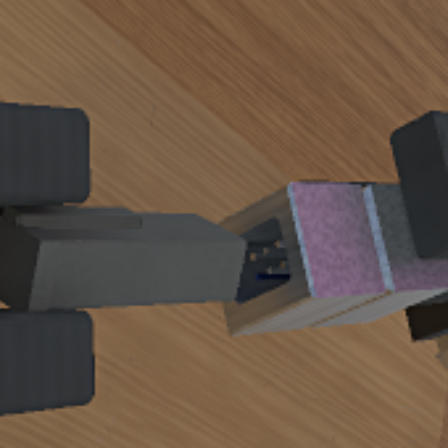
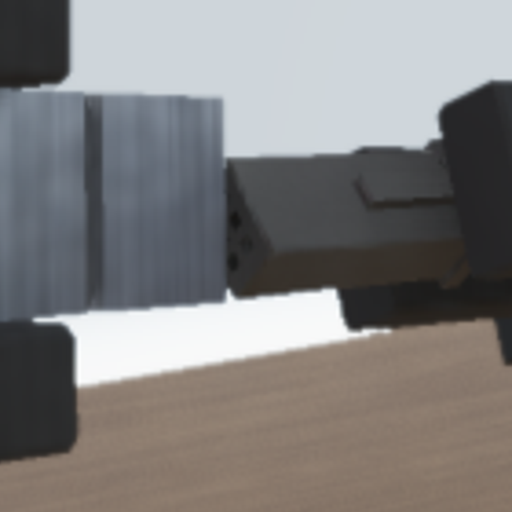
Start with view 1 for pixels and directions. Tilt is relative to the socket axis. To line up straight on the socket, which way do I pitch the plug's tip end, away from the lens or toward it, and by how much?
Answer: Toward the lens, 2°

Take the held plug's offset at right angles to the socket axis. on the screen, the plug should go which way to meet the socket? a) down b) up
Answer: a

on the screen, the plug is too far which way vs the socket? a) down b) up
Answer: b

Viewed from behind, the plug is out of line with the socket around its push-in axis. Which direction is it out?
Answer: Clockwise

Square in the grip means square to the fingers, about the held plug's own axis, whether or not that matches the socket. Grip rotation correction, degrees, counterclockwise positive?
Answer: +20°

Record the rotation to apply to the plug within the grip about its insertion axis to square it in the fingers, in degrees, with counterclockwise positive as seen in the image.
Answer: +20°

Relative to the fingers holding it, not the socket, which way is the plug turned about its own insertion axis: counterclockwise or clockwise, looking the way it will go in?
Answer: Clockwise

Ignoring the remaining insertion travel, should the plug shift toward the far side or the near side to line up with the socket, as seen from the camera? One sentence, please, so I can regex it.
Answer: It should shift toward the near side.
